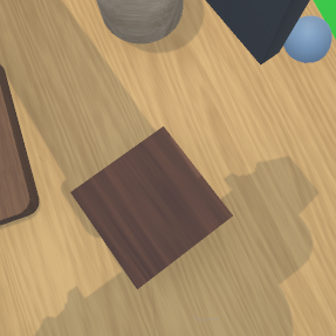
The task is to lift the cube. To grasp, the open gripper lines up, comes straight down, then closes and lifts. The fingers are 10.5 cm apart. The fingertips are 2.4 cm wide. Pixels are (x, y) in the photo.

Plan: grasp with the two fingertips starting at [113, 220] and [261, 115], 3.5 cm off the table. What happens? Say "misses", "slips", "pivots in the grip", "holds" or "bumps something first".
bumps something first
